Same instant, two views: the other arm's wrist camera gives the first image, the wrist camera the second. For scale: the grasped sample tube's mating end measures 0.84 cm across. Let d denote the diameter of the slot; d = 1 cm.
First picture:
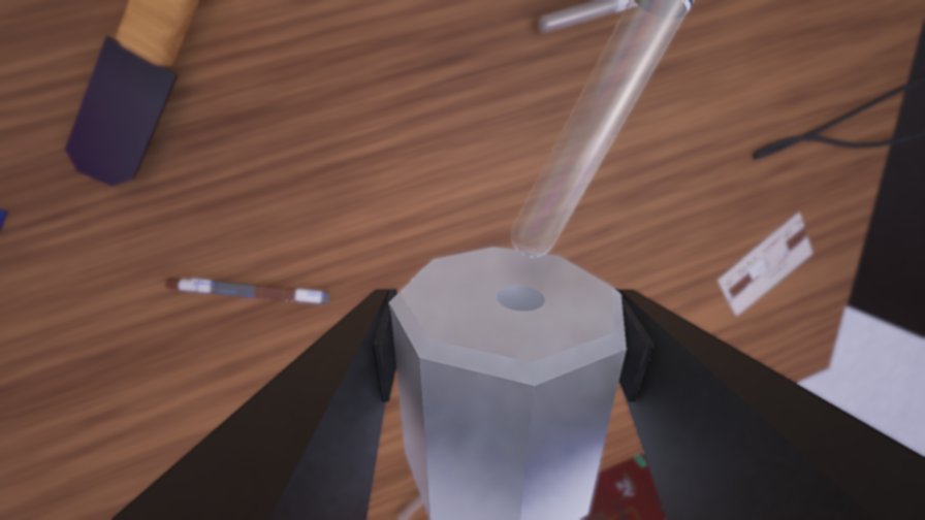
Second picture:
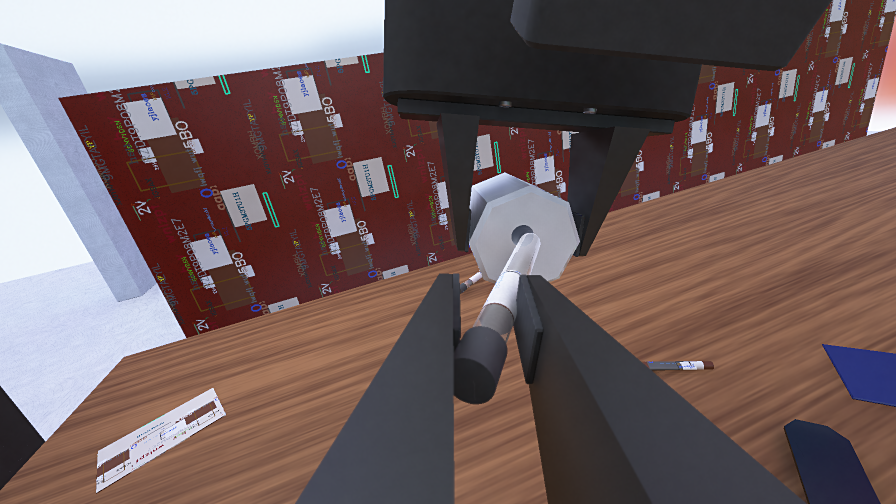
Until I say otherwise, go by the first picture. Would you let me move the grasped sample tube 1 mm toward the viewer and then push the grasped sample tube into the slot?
No. That move goes the wrong way. Tilt the grasped sample tube's tail end 23 degrees to the left and 7 degrees toward the viewer, pivoting on its tip. Move the grasped sample tube 1 mm away from the viewer. Then push it straight in.
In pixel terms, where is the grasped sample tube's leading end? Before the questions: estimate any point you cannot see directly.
(523, 253)
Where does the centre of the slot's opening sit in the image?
(520, 297)
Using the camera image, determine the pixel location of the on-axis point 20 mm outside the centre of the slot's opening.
(527, 204)
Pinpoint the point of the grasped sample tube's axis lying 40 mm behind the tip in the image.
(643, 32)
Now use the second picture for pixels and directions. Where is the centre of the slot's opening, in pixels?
(522, 236)
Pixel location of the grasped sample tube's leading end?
(531, 240)
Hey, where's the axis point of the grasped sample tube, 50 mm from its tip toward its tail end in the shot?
(508, 291)
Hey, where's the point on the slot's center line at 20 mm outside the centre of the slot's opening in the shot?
(536, 250)
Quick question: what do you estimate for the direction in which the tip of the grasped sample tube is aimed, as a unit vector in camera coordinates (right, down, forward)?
[0.34, -0.31, 0.89]
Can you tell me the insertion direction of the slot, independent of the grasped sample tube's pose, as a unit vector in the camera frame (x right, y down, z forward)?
[-0.07, -0.32, 0.95]
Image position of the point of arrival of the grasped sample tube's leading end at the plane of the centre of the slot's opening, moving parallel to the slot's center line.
(523, 233)
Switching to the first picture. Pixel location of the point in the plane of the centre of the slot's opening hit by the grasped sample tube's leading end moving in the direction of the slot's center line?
(519, 301)
